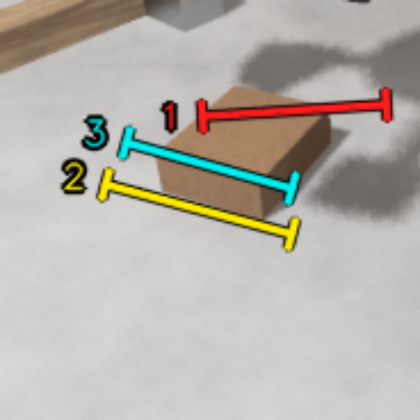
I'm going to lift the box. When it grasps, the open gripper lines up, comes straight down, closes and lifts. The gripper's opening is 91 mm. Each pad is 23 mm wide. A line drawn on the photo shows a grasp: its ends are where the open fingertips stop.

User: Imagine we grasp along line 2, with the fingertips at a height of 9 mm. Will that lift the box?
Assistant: No
